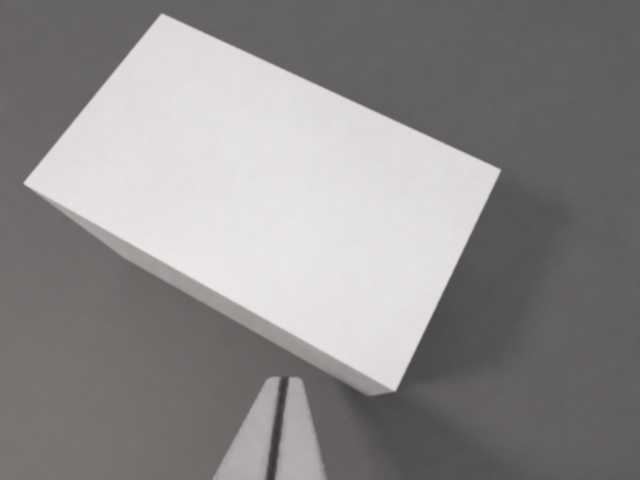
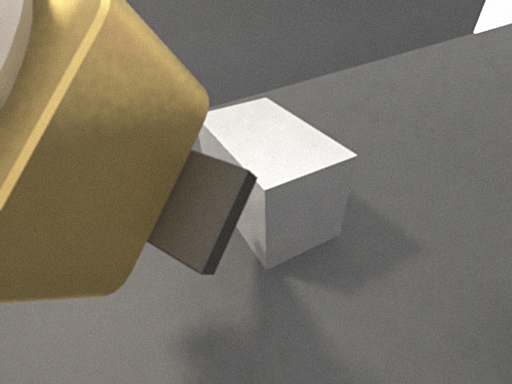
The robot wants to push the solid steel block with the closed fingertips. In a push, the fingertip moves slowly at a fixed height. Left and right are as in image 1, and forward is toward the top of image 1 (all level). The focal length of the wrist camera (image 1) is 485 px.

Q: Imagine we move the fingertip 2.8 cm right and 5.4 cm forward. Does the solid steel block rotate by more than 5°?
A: Yes.

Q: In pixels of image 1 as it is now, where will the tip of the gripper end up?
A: [382, 194]

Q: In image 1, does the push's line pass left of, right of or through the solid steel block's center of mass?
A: Right of it

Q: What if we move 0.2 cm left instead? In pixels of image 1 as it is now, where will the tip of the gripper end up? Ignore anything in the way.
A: [276, 382]

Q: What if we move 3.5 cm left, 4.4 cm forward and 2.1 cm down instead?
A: [187, 247]

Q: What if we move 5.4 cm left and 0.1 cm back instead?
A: [79, 386]

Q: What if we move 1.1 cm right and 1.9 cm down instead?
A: [326, 385]
